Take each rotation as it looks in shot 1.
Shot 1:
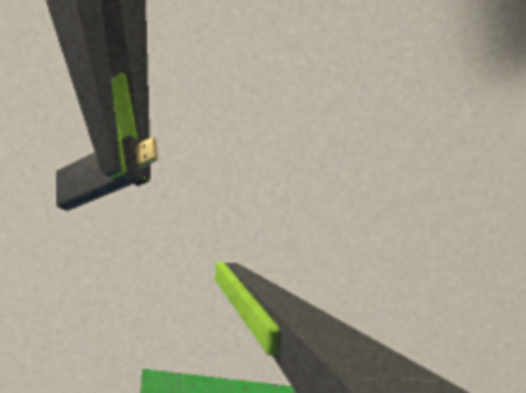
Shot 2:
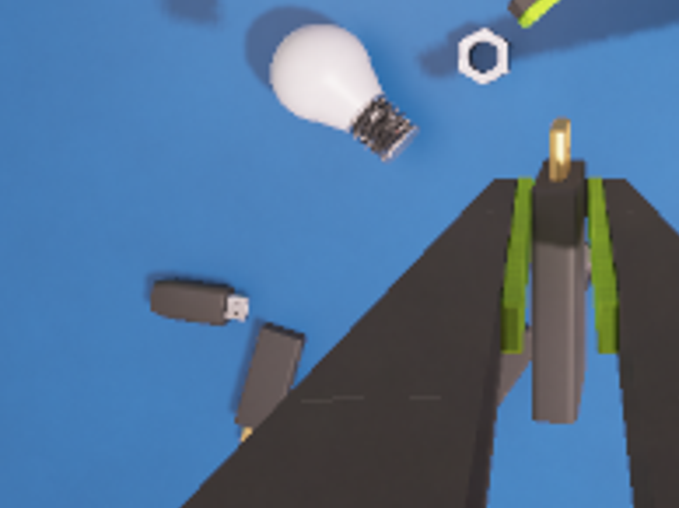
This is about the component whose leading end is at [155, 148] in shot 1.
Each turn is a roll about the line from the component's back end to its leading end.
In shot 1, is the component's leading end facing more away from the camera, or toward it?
toward
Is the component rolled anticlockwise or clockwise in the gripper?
clockwise
